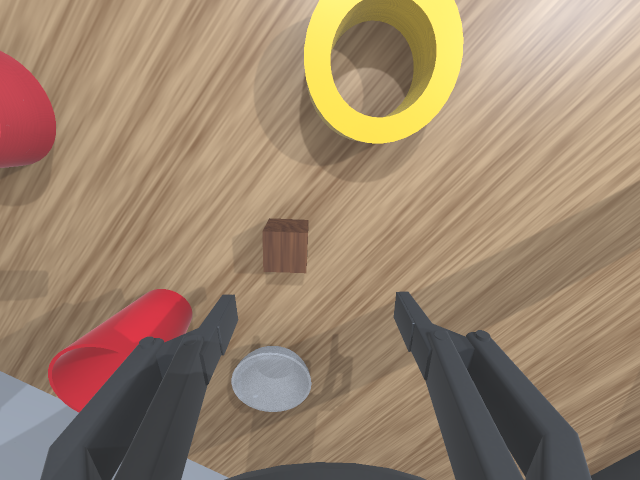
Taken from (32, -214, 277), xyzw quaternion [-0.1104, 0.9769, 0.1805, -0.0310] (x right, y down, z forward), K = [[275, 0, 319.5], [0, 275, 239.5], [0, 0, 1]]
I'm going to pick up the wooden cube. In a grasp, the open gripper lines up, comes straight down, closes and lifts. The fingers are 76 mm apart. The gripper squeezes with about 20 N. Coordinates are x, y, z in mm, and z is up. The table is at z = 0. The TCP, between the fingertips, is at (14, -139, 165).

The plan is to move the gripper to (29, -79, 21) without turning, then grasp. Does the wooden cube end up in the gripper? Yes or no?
No
